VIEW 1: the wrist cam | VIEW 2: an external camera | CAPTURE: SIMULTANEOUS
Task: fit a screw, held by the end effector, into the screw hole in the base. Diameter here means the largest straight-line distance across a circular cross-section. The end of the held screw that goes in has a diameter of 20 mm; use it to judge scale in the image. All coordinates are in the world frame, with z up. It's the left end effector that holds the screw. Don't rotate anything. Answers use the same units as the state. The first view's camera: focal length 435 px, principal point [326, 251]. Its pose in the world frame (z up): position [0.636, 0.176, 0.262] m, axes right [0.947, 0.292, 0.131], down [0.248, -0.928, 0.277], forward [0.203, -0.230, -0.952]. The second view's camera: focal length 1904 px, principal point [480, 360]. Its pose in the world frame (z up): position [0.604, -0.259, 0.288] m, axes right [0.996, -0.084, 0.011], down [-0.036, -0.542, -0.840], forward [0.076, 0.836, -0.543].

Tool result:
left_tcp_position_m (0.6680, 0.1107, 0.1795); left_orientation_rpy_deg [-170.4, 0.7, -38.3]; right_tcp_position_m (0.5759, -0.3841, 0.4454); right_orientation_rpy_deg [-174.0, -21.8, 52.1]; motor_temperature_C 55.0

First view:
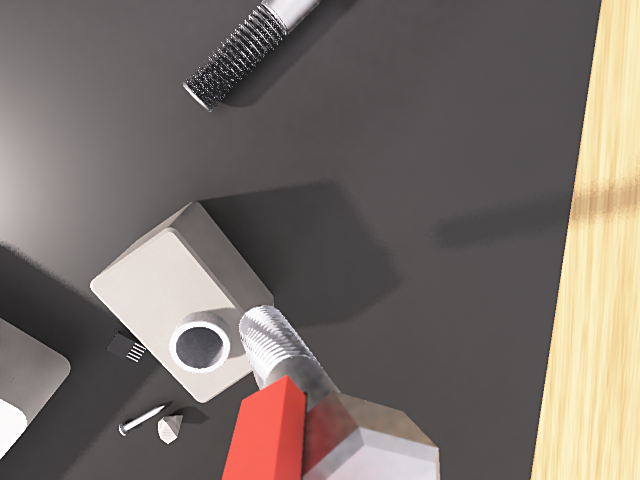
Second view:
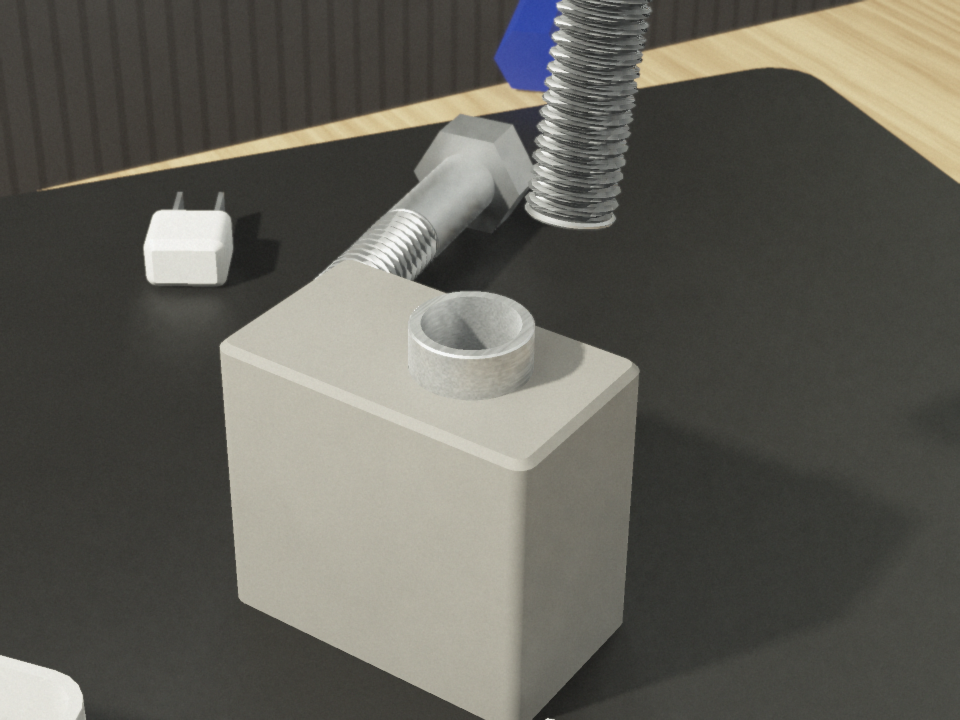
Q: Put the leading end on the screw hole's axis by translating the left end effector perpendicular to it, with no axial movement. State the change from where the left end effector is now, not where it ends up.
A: (-0.0227, -0.0222, 0.0000)

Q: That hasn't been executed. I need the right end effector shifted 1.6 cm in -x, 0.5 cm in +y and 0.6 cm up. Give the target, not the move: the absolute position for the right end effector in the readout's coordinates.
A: (0.5599, -0.3791, 0.4514)
